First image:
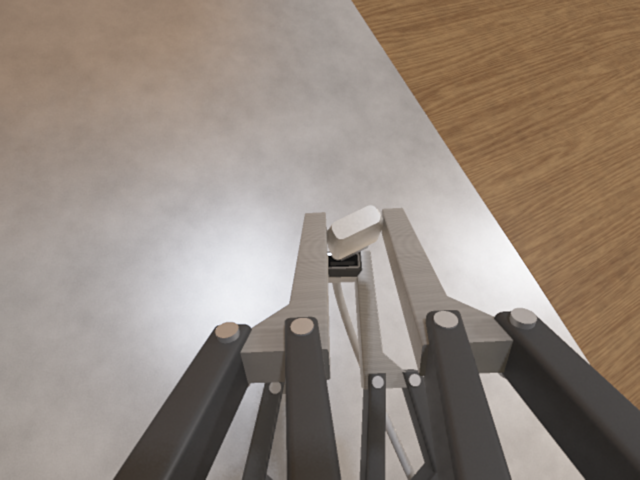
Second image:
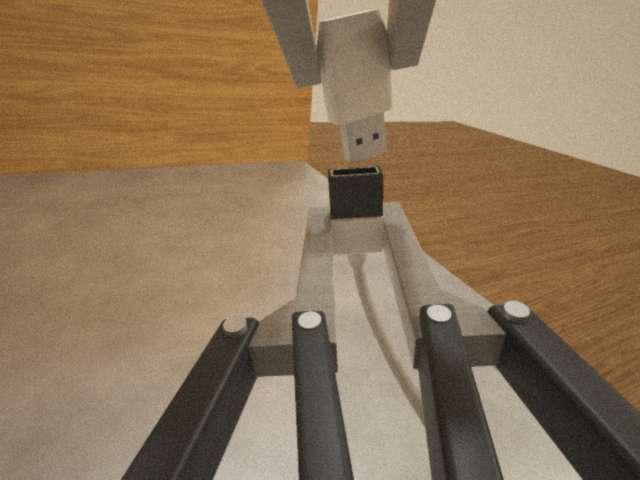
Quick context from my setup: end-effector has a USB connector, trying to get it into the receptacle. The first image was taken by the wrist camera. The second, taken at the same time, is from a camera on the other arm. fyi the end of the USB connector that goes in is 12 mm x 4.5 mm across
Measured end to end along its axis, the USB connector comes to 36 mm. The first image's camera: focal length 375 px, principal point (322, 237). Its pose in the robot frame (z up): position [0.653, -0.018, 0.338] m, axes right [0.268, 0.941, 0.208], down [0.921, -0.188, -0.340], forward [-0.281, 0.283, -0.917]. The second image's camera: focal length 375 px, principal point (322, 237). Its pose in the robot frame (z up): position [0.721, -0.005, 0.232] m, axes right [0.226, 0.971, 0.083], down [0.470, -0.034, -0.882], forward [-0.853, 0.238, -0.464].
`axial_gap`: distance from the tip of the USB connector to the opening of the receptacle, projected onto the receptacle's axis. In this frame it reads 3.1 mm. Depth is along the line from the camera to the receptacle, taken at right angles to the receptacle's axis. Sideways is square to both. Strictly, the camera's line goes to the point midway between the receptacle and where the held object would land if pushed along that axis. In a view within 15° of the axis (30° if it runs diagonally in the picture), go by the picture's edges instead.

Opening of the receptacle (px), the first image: (342, 260)
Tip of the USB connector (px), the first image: (352, 249)
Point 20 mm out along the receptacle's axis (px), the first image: (349, 246)
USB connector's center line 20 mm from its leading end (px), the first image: (354, 236)
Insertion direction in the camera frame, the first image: [-0.06, 0.31, 0.95]
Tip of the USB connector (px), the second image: (366, 156)
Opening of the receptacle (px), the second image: (354, 171)
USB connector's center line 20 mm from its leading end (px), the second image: (357, 84)
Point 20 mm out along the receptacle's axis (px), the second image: (352, 98)
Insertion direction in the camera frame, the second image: [0.07, 0.87, 0.50]
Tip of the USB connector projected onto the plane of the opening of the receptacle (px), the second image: (366, 166)
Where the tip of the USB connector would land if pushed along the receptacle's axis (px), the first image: (351, 251)
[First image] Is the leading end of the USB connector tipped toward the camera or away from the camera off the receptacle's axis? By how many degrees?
5° away
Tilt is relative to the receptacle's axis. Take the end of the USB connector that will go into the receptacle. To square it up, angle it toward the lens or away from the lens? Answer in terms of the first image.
Toward the lens
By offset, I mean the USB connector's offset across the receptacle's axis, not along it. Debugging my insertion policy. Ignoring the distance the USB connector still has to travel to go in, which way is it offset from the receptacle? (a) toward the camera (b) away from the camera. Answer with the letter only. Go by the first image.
b
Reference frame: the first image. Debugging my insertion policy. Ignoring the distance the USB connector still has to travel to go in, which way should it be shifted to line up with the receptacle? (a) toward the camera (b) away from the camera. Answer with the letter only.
a
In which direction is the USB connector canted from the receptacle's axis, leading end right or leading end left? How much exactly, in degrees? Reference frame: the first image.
4° right
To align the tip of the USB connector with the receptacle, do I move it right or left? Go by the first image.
Left
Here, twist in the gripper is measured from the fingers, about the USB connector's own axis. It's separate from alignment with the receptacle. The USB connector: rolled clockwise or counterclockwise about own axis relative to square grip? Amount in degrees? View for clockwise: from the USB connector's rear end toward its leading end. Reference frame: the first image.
23° counterclockwise
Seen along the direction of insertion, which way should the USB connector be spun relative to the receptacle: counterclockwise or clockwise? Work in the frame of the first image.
It should be spun clockwise.
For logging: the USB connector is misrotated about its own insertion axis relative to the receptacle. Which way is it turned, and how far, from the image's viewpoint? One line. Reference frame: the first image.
counterclockwise 23 degrees
